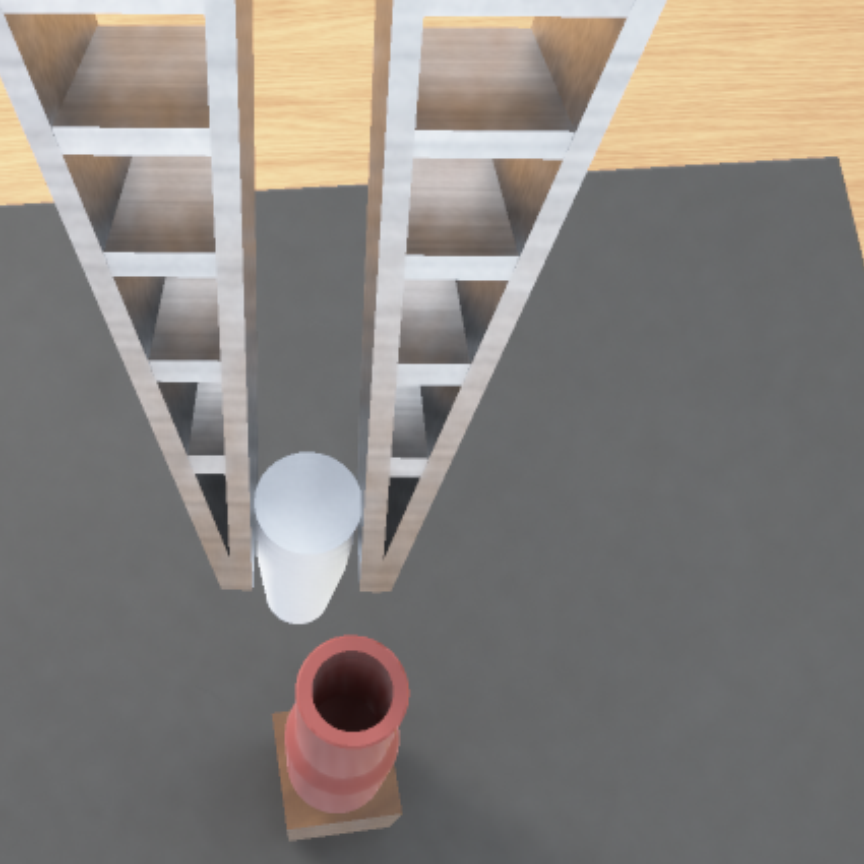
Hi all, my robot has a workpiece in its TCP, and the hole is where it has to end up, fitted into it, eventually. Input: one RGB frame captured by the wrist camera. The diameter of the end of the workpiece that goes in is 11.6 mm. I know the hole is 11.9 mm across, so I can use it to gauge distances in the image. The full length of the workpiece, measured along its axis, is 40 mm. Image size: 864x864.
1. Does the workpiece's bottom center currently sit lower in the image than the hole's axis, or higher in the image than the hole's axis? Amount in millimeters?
higher, 12.8 mm
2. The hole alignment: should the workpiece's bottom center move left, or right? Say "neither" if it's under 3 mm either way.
right
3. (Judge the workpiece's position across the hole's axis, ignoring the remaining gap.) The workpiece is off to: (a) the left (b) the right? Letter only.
a
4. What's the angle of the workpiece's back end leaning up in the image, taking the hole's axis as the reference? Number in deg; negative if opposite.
+1
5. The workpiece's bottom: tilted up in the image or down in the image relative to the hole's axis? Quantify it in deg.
down, 1°
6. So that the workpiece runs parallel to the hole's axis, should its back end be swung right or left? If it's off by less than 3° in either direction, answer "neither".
neither
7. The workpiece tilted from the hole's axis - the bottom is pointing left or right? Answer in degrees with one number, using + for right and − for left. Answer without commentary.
-2
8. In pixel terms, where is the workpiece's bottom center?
(297, 593)
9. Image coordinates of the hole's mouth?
(352, 690)
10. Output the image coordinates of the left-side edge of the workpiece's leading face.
(266, 593)
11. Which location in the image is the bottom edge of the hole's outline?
(353, 732)
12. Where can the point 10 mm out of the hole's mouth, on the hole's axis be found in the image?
(355, 678)
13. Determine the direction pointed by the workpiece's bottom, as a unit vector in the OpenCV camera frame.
[-0.02, 0.35, 0.94]
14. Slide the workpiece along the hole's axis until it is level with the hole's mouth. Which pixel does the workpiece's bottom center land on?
(298, 604)
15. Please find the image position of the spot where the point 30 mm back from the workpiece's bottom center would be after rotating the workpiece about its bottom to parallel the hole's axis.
(297, 532)
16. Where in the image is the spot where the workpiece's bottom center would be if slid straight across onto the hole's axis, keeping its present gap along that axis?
(354, 682)
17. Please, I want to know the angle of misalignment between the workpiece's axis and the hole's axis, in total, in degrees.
2°
